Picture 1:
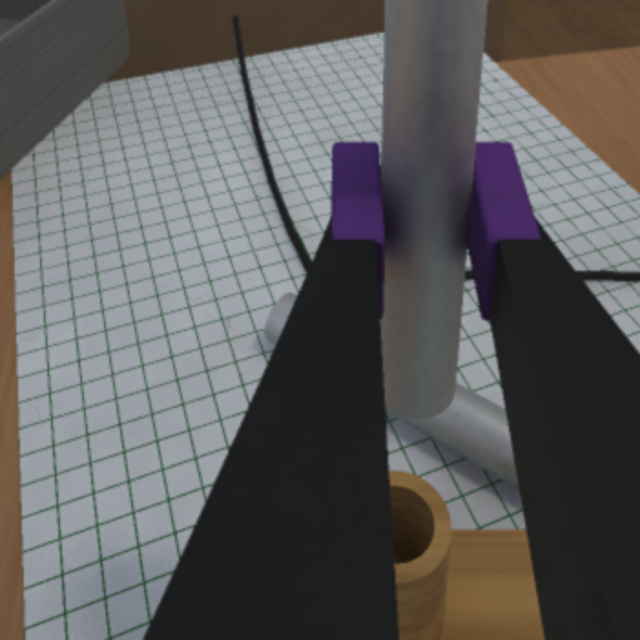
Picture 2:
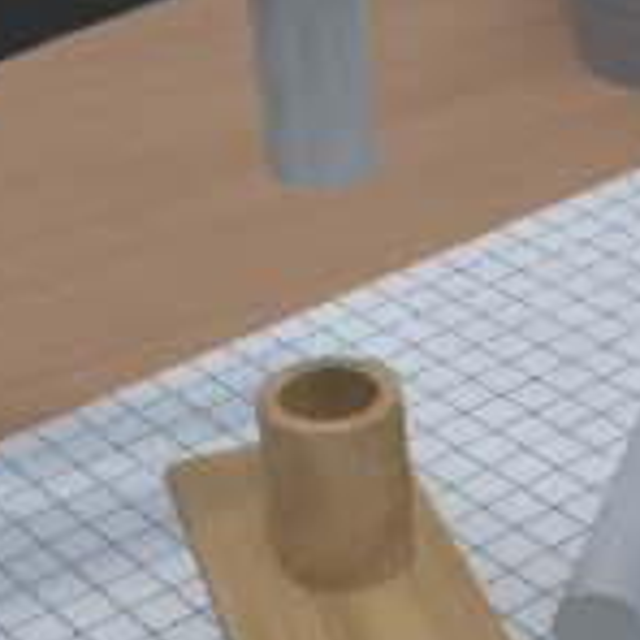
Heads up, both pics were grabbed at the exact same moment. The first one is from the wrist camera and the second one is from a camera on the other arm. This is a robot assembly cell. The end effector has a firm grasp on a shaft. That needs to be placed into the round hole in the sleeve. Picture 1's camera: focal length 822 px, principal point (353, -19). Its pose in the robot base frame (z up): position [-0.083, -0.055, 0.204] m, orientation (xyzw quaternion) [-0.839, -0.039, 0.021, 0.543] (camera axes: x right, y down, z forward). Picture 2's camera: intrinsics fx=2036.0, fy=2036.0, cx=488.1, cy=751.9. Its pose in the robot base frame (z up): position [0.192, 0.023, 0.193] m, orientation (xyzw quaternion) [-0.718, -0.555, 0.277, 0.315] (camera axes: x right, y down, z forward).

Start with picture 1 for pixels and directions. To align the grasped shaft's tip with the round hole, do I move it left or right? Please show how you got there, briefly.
Tip at (415, 383), round hole at (396, 523)
Gap along the axis ≈ 38.1 mm
Pushed straight in, it lands at (408, 513)
Its miss has a component of 12.2 px right
Scale that way ≈ 4.83 px/mm
Offset = 12.2 / 4.83 = 2.5 mm
Answer: left
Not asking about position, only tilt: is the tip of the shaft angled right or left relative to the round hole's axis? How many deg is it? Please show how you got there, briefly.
Tip at (415, 383)
50 mm back along its center line: (427, 167)
If it were straight, that would be at (427, 167)
The difference has a component of 0.0 px left
At about 6.08 px/mm, that's 0.0 / 6.08 = 0.0 mm
Its back end leans asin(0.0 / 50) = 0° that way
Answer: 0°
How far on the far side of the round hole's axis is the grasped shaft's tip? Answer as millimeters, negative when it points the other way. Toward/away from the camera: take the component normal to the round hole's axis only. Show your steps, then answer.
Picture 1: tip at (415, 383), round hole at (396, 523)
Picture 2: tip at (320, 164), round hole at (328, 394)
Let g be the gap along the axis, d the offset away from picture 1's camera, and s the offset to the right in picture 1
s ≈ 2.5 mm
In picture 1 it looks 22.5 mm out along the axis: 0.54 g + 0.84 d - 0.01 s = 22.5
In picture 2 it looks 31.9 mm out along the axis: 0.87 g + 0.05 d - 0.5 s = 31.9
Solving: g = 38.0 mm, d = 2.4 mm
Answer: 2.4
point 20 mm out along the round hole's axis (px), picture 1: (398, 457)
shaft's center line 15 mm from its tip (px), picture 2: (309, 60)
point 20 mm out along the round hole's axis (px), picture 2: (315, 275)
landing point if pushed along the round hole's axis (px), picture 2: (345, 399)
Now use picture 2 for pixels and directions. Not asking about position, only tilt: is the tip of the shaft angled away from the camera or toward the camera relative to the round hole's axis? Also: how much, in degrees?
0°
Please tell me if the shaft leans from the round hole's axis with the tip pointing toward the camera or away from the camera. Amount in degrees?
0°
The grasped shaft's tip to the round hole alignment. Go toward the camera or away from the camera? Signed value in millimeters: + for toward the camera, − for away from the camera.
-2.3
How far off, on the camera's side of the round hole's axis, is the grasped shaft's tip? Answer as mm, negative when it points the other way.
2.3
